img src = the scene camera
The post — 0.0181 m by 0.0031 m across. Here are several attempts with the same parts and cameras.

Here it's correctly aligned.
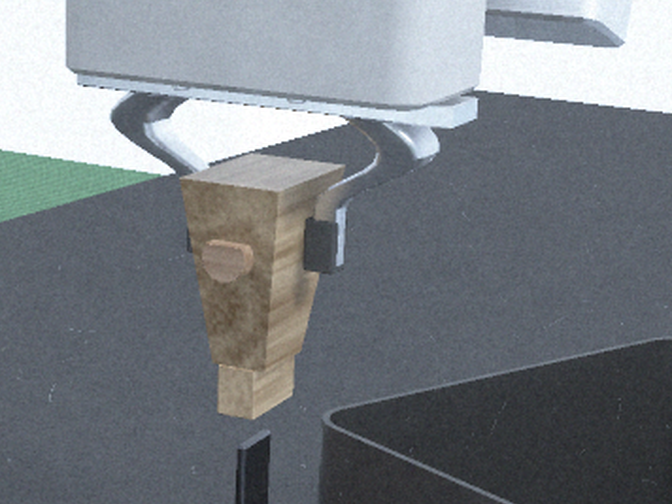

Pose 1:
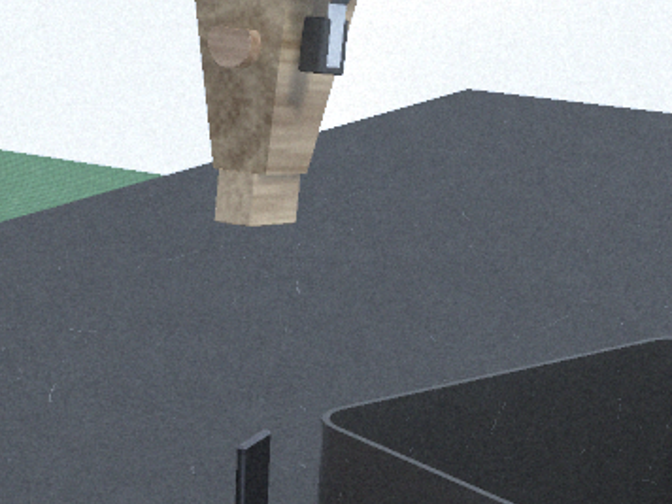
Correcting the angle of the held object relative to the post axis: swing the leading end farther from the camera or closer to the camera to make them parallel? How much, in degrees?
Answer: 7° farther
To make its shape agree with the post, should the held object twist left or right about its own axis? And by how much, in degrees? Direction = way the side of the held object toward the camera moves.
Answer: 3° right
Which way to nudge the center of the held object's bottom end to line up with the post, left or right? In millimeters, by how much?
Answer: 1.9 mm right
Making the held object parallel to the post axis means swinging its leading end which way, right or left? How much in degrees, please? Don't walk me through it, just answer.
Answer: 3° right
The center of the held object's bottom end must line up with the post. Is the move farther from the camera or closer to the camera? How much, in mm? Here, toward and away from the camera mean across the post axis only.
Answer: 4.3 mm farther

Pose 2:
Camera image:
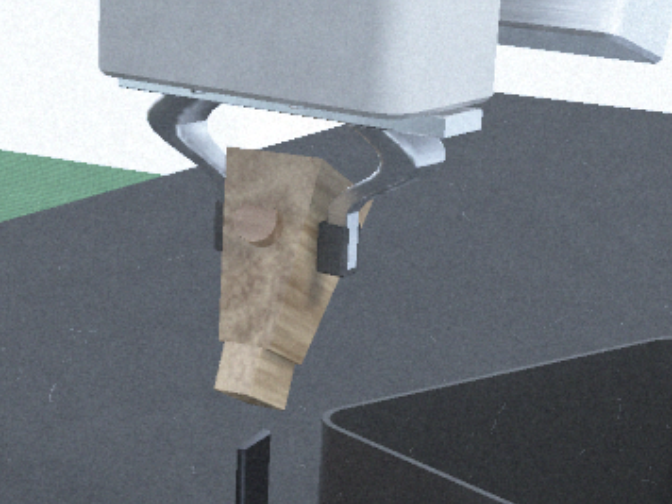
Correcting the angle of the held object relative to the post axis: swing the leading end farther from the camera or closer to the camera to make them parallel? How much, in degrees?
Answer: 23° farther
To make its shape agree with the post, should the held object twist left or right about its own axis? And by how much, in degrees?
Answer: 0°
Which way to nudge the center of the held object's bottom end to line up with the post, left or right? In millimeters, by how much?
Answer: 1.7 mm right
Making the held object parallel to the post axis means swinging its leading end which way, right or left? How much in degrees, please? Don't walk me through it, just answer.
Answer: 11° right
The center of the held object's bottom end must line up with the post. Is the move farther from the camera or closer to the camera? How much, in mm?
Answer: 0.5 mm farther

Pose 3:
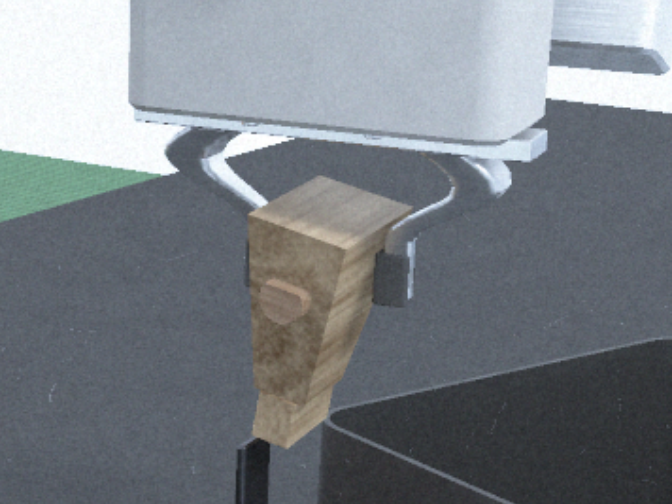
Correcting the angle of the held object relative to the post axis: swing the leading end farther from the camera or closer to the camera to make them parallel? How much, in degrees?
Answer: 9° closer
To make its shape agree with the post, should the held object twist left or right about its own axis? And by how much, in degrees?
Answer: 1° right
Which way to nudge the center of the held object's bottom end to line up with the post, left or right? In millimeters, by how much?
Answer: 10.1 mm left
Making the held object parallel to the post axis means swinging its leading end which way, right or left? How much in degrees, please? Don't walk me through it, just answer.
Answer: 8° right
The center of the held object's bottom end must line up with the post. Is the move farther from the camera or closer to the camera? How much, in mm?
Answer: 2.1 mm closer

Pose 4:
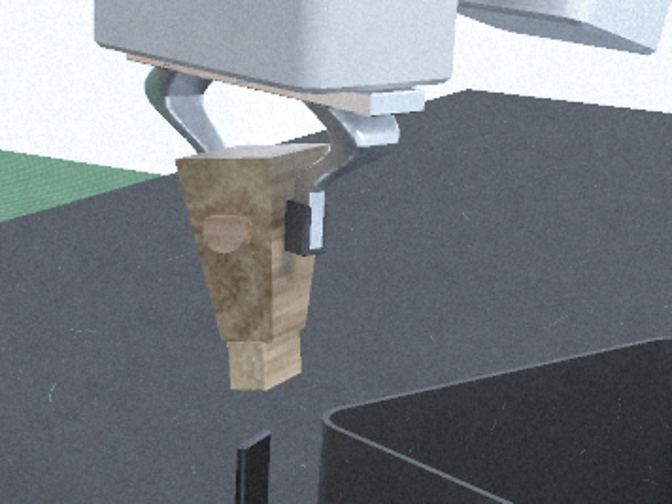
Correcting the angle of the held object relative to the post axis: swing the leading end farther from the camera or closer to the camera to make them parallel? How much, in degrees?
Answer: 6° farther
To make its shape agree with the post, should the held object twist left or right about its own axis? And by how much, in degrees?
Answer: 2° left
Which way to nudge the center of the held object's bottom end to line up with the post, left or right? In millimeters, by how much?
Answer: 2.9 mm left
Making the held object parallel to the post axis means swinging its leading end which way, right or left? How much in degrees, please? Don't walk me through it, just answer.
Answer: 5° left
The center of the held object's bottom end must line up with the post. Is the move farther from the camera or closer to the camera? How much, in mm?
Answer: 16.0 mm closer

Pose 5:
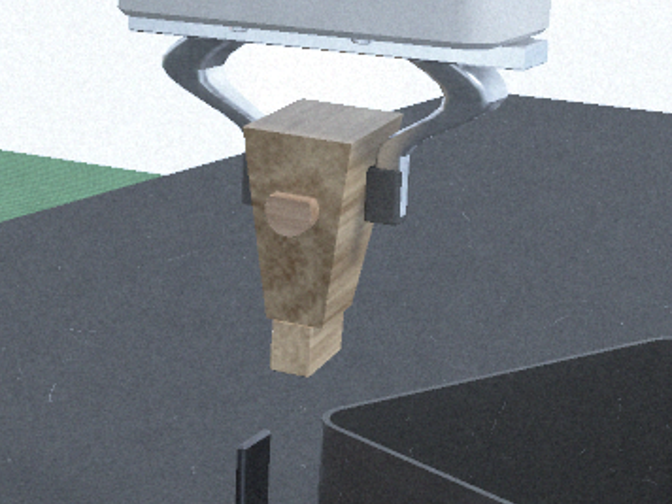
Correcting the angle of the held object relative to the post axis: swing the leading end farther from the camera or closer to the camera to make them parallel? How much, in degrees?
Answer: 3° closer
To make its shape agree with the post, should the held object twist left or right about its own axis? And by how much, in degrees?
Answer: 4° left
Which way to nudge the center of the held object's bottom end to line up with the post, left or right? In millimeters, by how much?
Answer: 13.5 mm left
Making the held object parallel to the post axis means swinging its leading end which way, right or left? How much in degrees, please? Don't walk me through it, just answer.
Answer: 2° right
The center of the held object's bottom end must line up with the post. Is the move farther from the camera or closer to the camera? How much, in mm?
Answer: 11.4 mm farther

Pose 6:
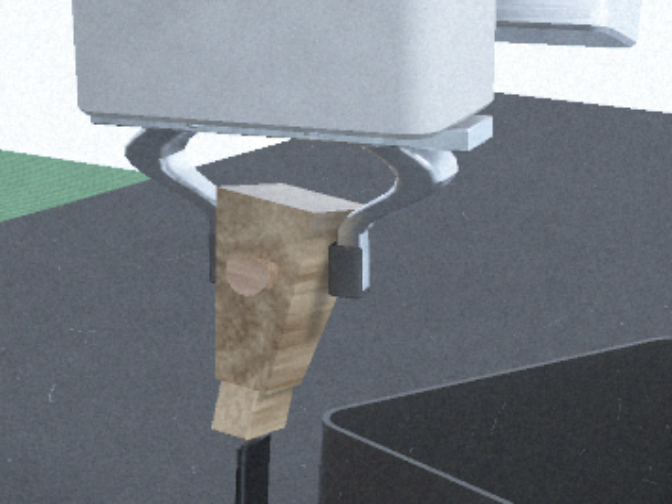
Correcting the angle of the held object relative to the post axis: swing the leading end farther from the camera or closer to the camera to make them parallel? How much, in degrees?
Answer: 5° farther
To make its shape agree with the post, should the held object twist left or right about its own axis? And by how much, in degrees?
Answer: 0°
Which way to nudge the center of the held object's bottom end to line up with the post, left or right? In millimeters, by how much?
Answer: 1.7 mm right
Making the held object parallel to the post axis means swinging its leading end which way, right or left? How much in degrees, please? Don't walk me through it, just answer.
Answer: 9° right
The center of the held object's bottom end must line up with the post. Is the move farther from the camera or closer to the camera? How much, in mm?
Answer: 3.7 mm farther
